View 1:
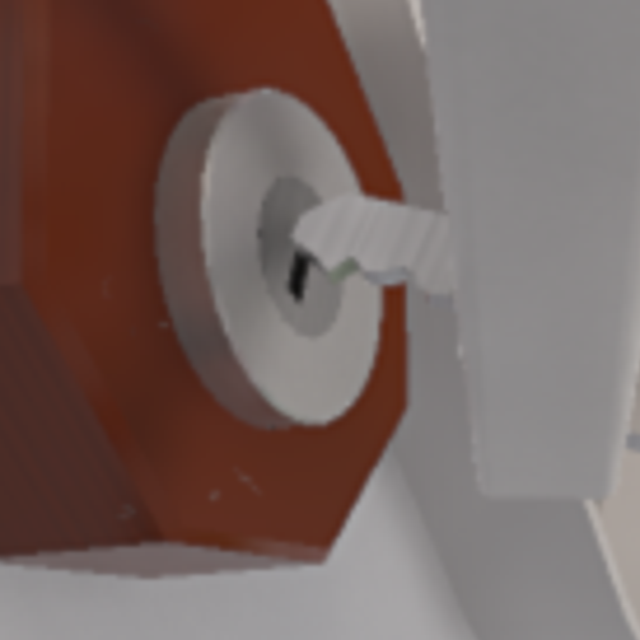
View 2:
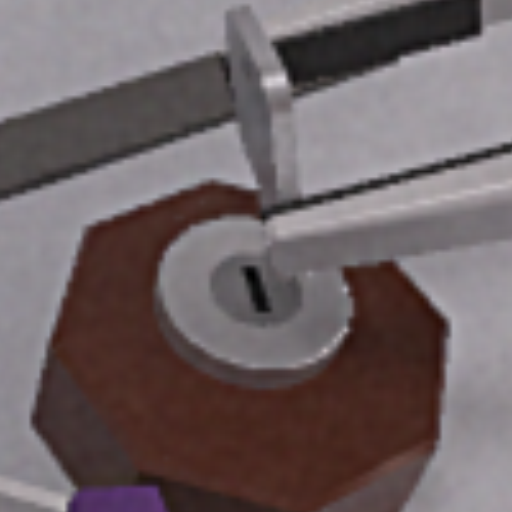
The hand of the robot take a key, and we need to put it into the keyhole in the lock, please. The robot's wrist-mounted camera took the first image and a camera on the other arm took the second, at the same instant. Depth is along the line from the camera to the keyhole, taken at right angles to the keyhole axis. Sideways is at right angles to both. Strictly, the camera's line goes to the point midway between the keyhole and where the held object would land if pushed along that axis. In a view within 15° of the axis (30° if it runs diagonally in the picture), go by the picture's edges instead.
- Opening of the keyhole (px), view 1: (302, 257)
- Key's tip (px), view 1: (300, 232)
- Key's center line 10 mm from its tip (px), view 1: (403, 255)
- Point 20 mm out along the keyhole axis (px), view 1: (504, 225)
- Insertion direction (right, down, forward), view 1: [-0.93, 0.09, 0.34]
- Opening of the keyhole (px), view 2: (256, 289)
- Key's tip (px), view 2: (279, 281)
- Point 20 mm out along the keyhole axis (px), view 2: (287, 199)
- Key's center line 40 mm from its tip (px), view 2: (256, 58)
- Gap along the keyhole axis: 1.6 mm
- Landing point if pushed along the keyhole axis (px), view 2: (276, 288)
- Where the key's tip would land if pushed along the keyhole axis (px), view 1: (284, 235)
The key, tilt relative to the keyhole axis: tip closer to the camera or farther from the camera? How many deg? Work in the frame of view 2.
Closer, 4°
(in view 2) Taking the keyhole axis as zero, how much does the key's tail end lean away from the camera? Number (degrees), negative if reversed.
4
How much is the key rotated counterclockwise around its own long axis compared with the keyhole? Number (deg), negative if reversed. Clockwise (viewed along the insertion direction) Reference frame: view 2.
0
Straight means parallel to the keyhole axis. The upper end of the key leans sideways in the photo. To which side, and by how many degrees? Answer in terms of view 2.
Left, 19°
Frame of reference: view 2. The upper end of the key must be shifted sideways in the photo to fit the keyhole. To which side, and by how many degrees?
Right, 19°
